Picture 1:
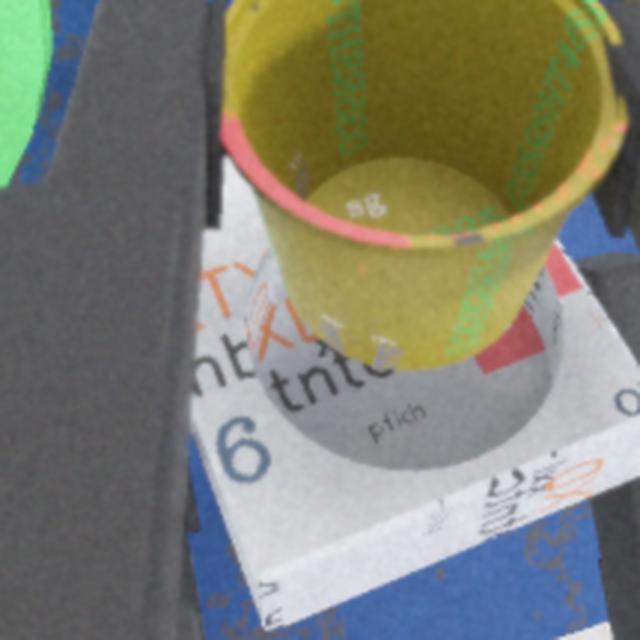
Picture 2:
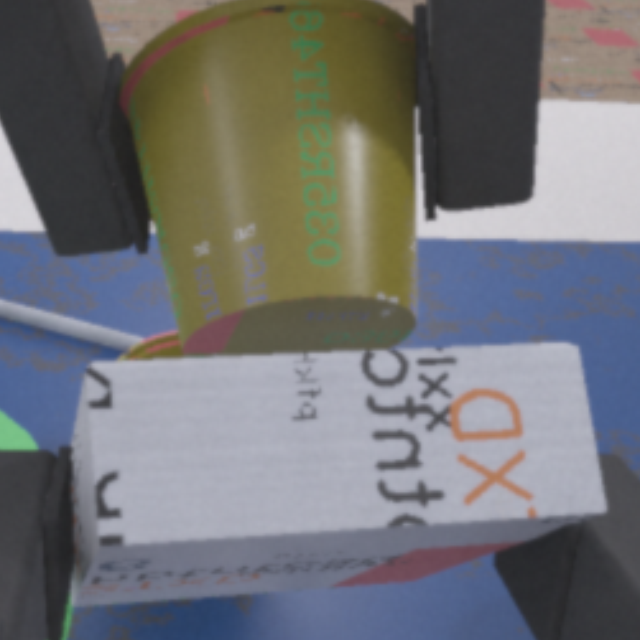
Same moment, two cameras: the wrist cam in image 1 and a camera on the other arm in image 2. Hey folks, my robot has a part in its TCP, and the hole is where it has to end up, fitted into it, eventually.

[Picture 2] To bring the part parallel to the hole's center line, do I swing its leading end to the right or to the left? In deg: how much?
0°

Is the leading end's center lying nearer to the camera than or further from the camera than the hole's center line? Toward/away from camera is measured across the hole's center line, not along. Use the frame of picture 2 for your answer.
Further
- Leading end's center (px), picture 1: (403, 256)
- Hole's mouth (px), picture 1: (402, 317)
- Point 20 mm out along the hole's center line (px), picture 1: (406, 235)
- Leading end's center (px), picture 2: (298, 340)
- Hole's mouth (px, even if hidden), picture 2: (304, 411)
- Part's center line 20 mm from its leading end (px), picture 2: (282, 202)
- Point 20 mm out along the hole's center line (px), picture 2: (287, 268)
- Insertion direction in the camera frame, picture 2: [0.09, 0.98, -0.20]
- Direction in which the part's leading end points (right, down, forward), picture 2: [0.08, 0.98, -0.20]
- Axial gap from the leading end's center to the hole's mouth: 10.7 mm
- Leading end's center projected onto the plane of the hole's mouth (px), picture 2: (307, 416)
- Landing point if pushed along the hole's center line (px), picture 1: (401, 299)
